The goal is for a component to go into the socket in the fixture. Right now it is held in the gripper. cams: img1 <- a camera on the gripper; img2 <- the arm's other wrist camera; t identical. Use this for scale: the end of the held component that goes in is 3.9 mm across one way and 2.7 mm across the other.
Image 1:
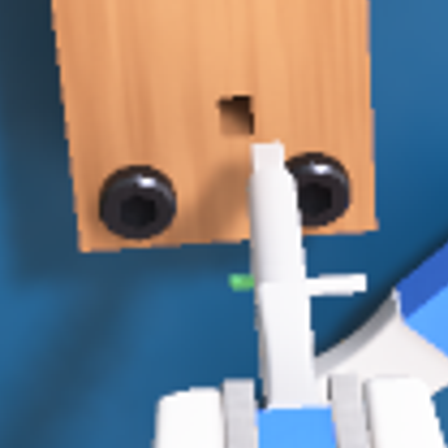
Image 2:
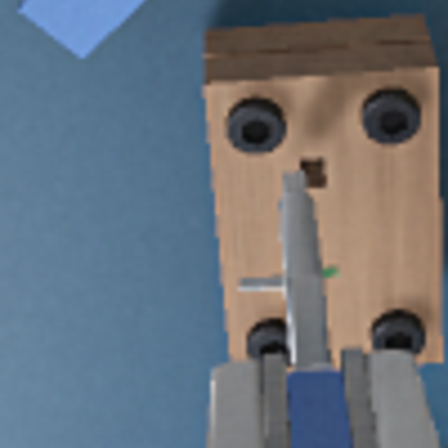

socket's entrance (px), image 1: [236, 116]
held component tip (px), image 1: [267, 161]
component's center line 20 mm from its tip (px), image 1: [283, 326]
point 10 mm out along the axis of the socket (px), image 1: [241, 191]
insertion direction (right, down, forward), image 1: [-0.02, -0.41, 0.91]
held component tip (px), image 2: [294, 185]
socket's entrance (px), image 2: [313, 173]
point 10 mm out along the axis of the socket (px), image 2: [319, 228]
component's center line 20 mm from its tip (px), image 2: [306, 309]
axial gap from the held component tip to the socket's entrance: 4 mm
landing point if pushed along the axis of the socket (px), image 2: [292, 162]
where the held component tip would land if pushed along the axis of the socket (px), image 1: [264, 130]
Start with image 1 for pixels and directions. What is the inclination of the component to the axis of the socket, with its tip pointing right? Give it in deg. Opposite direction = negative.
0.0
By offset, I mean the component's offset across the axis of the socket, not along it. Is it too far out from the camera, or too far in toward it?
Too far out from the camera, 2 mm.
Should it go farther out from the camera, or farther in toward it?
Farther in toward the camera, 2 mm.
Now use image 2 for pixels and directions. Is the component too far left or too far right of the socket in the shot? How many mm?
Left, 2 mm
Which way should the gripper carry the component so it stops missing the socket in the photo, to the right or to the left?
It should carry it to the right.
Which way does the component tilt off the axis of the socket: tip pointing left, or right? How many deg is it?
0.0°
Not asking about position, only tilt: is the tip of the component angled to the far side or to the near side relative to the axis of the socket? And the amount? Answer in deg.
0.4° to the near side
